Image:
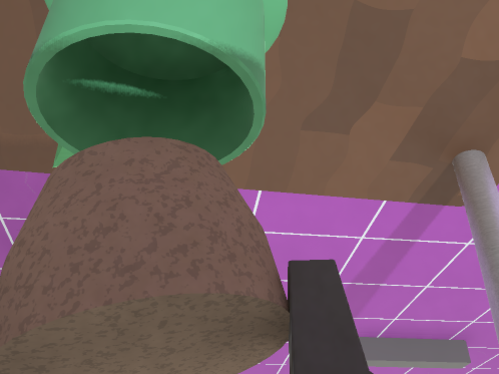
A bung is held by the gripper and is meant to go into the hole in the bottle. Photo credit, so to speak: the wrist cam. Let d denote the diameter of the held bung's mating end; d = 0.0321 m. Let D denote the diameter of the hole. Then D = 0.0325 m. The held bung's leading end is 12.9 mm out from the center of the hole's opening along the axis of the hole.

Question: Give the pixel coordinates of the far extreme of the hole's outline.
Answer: (138, 170)
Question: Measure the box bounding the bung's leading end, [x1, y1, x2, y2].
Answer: [43, 137, 226, 237]
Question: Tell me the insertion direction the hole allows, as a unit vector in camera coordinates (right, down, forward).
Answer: [-0.02, -0.76, 0.65]
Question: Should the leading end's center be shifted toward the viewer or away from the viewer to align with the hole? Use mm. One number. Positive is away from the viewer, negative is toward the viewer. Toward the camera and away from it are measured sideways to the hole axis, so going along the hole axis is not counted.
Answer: -1.9
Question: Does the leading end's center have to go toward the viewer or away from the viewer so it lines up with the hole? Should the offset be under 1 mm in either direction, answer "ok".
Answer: Toward
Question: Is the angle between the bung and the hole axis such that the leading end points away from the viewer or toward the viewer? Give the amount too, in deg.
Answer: 3.5 degrees away
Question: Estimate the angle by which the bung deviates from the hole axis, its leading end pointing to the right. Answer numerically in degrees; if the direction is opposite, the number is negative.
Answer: -10.4
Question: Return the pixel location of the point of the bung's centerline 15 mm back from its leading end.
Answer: (145, 296)
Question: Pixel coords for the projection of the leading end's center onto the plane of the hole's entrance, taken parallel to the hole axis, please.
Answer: (151, 121)
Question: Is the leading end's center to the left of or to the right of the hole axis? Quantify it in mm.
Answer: 0.6 mm right
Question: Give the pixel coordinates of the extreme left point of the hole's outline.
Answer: (36, 95)
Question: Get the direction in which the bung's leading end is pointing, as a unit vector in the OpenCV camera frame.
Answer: [-0.21, -0.74, 0.64]
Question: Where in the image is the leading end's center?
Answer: (139, 192)
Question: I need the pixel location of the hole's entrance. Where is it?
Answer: (148, 113)
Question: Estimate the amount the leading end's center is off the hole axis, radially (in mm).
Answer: 2.0
